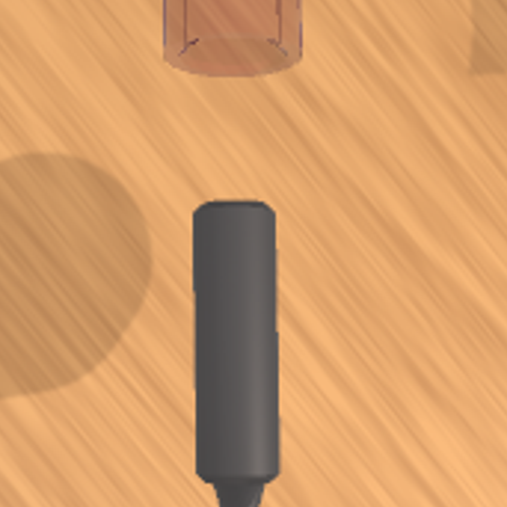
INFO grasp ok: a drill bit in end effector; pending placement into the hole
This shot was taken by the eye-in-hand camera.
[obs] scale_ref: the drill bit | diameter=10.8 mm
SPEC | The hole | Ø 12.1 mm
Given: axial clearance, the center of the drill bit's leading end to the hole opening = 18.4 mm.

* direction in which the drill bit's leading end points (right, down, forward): [-0.02, -1.00, 0.04]
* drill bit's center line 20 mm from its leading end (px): [236, 359]
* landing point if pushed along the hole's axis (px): [231, 65]
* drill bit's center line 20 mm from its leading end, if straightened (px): [236, 359]
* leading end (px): [233, 205]

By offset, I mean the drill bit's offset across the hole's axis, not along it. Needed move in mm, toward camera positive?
3 mm
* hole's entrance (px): [233, 56]

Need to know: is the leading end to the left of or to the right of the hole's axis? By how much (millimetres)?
0 mm
